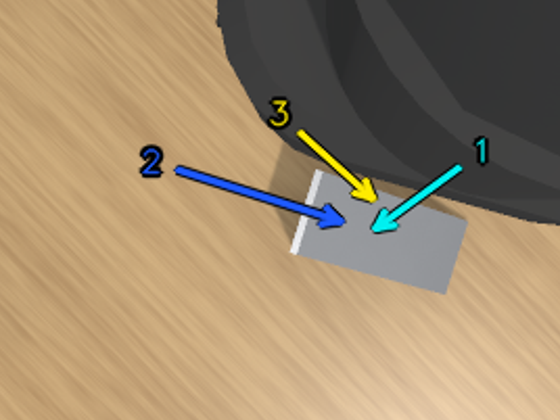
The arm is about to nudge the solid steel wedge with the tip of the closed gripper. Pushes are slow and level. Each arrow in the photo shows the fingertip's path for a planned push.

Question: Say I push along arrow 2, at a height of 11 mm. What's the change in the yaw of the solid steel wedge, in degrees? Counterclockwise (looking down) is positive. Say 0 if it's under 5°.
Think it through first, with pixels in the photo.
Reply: The push goes from (178, 170) to (340, 221).
In the photo, it goes mostly right.
The center of mass is at (359, 227).
The push's line passes through the center of mass.
Pushing right, through the center of mass, slides it with almost no turn.
Answer: 0
